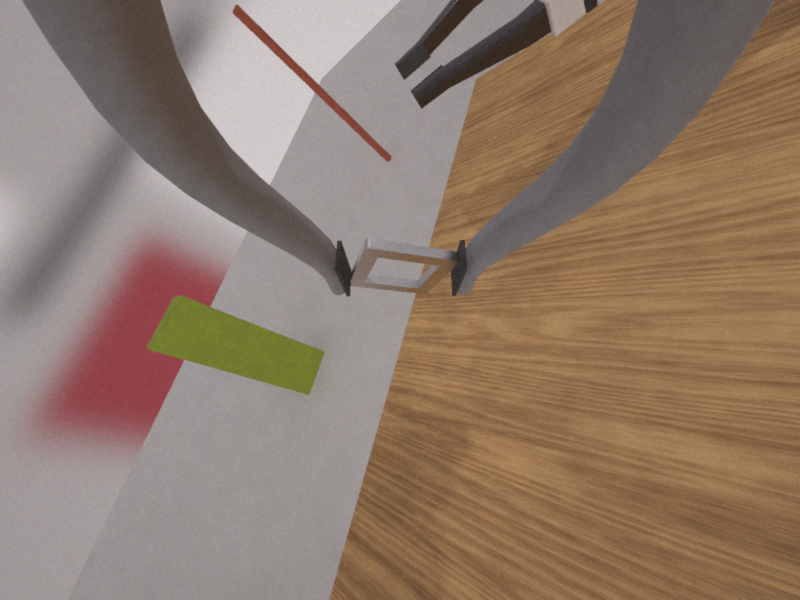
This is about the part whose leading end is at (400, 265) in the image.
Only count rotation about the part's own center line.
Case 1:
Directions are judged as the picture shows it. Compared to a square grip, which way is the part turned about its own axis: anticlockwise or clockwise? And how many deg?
Clockwise, 17°
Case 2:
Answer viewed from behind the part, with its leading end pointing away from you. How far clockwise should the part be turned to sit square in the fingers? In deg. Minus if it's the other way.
-17
